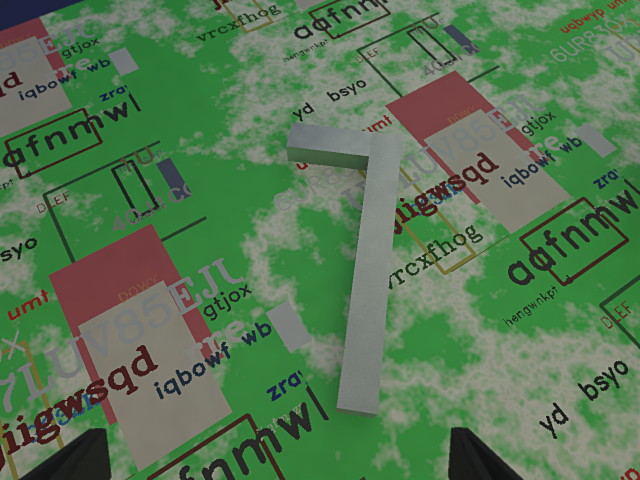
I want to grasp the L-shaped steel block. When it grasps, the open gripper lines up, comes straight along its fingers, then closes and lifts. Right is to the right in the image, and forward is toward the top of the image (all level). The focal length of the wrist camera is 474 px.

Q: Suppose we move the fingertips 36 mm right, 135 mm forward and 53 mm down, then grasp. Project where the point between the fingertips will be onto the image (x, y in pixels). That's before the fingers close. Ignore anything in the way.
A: (373, 149)

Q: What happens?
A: The fingers miss it, and close on air.

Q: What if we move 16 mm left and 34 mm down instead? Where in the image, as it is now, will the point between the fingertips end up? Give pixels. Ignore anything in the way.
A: (237, 458)

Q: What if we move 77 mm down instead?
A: (294, 463)

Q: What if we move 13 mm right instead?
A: (332, 452)

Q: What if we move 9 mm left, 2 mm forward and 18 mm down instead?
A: (254, 446)

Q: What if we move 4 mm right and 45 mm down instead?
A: (302, 460)
